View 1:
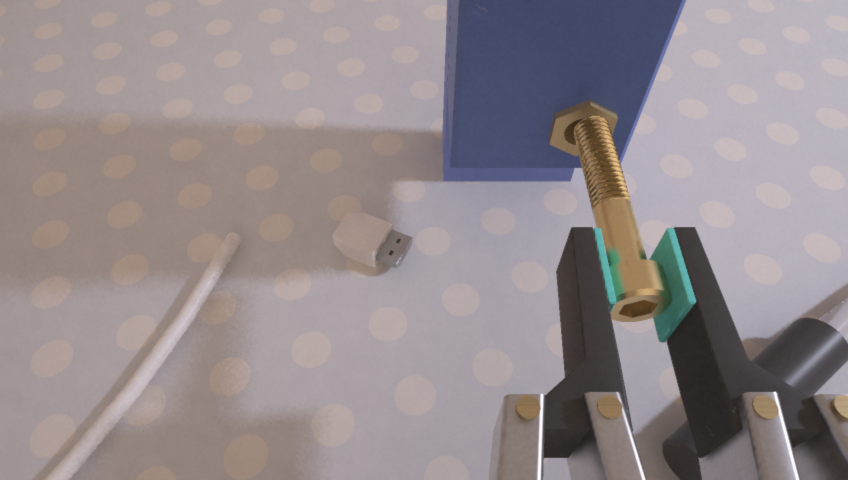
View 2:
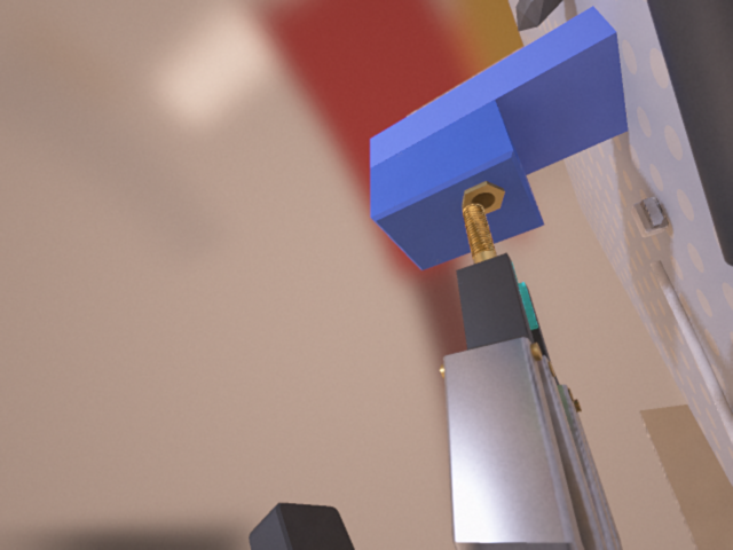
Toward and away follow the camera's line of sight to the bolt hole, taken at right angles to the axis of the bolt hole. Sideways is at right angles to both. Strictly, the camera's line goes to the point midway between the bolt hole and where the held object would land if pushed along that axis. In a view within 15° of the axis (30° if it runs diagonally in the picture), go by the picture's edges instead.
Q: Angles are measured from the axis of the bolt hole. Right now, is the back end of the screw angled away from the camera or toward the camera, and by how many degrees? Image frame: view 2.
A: Toward the camera, 2 degrees
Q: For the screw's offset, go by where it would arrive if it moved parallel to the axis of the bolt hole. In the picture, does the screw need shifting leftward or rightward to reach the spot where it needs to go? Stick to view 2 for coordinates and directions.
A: It needs shifting rightward.
